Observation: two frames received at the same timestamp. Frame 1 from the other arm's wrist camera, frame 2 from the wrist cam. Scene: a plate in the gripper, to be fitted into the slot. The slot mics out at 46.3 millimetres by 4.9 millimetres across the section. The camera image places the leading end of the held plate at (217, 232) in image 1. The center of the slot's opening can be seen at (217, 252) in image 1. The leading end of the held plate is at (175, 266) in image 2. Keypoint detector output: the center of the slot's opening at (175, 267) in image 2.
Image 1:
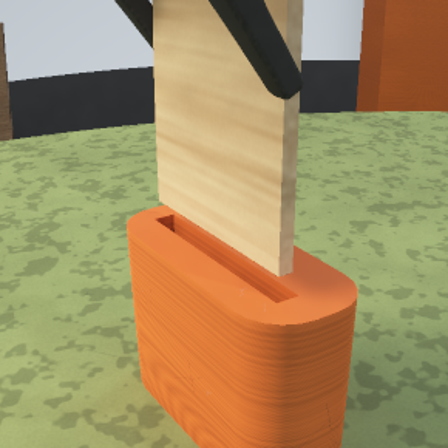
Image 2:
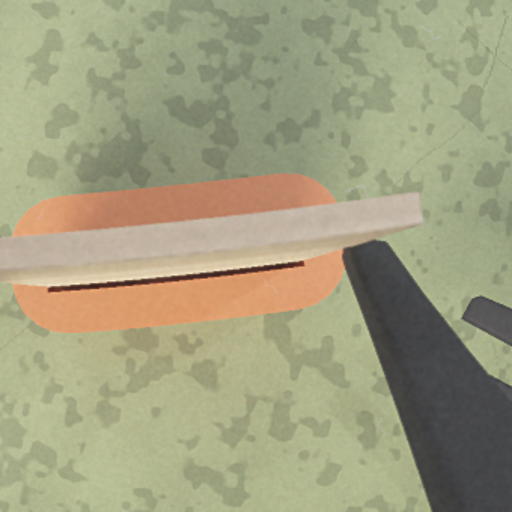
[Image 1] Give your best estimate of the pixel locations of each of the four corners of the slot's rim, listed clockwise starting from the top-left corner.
(154, 219), (173, 214), (299, 295), (276, 303)
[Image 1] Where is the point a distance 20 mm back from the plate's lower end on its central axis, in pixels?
(216, 134)
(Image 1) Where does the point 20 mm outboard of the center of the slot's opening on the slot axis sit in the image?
(216, 156)
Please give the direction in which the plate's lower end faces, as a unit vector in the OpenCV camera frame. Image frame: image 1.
[-0.04, 0.83, 0.55]
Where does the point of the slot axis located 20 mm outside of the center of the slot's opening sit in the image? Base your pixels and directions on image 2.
(175, 262)
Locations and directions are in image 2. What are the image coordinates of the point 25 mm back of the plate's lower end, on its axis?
(175, 259)
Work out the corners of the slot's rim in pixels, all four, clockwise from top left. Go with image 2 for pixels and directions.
(45, 265), (301, 239), (304, 266), (47, 292)
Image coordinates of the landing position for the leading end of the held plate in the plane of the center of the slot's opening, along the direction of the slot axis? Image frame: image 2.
(175, 267)
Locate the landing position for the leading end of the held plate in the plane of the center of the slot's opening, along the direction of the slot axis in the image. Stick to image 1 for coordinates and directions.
(217, 252)
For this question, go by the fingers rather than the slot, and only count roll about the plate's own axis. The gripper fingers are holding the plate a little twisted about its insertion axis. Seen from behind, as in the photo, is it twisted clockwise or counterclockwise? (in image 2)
Counterclockwise
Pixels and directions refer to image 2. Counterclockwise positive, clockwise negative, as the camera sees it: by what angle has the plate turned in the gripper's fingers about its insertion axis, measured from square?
6.7°
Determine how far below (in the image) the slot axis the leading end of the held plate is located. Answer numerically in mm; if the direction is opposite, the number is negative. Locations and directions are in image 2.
0.0
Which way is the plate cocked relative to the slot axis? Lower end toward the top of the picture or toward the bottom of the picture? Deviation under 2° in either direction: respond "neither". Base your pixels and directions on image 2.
neither
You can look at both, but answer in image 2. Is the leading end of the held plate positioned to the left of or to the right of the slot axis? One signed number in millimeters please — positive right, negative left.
0.0
